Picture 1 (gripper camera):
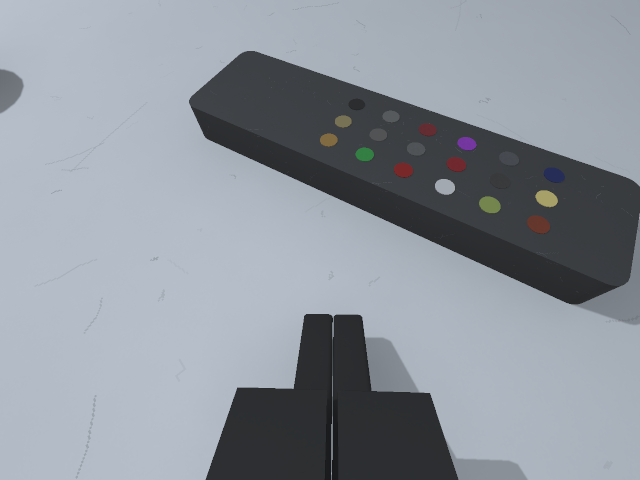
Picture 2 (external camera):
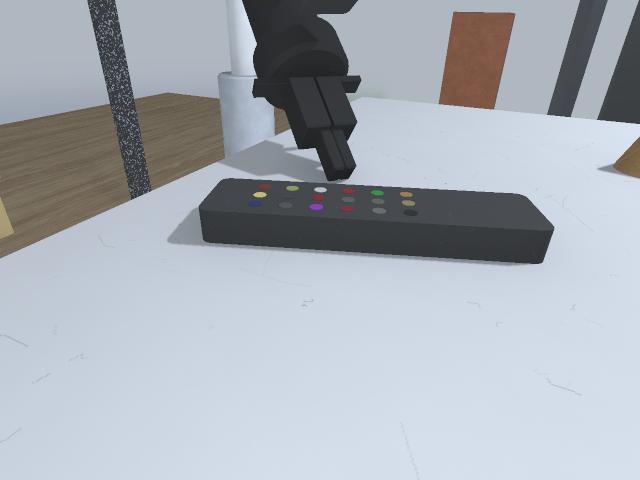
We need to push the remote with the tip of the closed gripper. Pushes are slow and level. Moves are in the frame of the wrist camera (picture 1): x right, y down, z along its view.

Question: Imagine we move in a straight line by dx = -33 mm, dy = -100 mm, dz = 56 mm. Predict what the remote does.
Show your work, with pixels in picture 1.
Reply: The push goes from (332, 333) to (262, 100).
In picture 1, it goes mostly up.
The center of mass is at (384, 155). Projected to the push's height, it's at (383, 160).
The push's line passes left of the center of mass.
Pushing up, left of the center of mass, turns it clockwise.
Answer: It slides, and turns clockwise by about 20° (seen from above).

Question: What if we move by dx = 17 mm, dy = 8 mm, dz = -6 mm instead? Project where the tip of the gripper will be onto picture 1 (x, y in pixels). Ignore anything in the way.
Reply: (390, 363)
